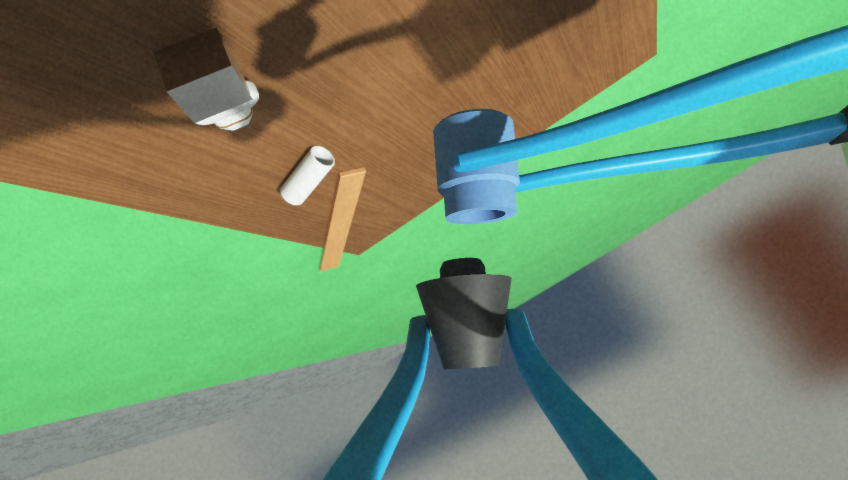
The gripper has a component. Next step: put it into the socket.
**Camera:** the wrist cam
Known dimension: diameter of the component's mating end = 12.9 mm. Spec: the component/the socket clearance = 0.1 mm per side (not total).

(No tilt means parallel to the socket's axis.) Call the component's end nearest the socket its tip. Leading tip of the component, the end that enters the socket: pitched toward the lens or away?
Away
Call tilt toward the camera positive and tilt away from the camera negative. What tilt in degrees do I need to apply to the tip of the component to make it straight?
+3°
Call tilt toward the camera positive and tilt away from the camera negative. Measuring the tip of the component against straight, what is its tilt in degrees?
-3°
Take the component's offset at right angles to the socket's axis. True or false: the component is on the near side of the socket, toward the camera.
False
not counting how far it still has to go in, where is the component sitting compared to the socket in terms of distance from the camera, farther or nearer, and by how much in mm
farther, 8 mm
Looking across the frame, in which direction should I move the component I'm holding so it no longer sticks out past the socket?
To the right.
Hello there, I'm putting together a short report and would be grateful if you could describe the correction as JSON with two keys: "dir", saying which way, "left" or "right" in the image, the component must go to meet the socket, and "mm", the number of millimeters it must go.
{"dir": "right", "mm": 6}
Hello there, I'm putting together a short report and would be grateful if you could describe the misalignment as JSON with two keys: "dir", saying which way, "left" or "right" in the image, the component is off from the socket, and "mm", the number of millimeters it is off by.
{"dir": "left", "mm": 6}
